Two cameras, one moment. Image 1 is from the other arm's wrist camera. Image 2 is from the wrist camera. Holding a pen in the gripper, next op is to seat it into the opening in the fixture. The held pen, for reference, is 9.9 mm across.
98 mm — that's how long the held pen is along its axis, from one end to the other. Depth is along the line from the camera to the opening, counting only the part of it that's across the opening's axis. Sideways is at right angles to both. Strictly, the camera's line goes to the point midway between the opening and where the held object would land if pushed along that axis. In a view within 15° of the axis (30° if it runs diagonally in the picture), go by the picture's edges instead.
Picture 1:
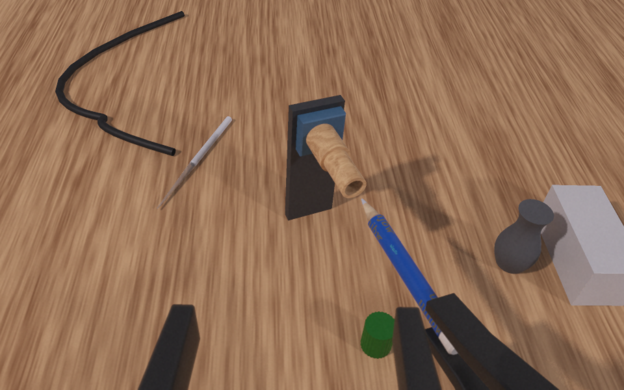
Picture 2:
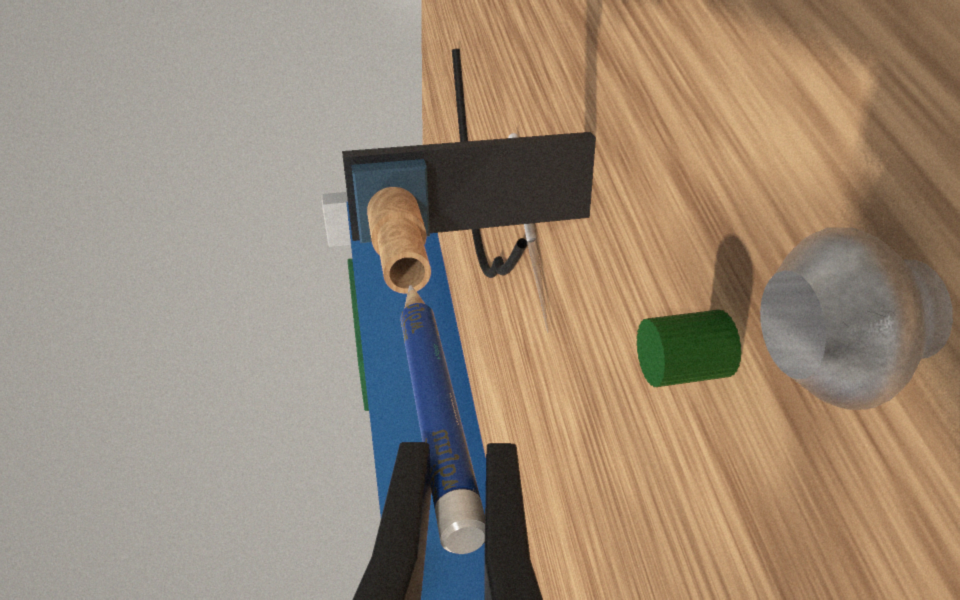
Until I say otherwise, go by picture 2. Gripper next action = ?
It's lined up and straight, so push it straight in.
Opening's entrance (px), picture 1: (354,188)
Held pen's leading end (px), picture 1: (361,199)
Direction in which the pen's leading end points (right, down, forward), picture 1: [-0.38, -0.67, 0.64]
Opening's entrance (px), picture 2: (407,273)
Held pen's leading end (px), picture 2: (410,286)
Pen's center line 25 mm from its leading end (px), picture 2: (420,331)
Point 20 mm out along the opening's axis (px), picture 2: (414,305)
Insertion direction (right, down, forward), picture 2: [-0.20, -0.52, 0.83]
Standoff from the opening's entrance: 9.2 mm
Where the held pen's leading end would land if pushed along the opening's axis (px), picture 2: (407,272)
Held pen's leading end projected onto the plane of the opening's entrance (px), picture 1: (354,188)
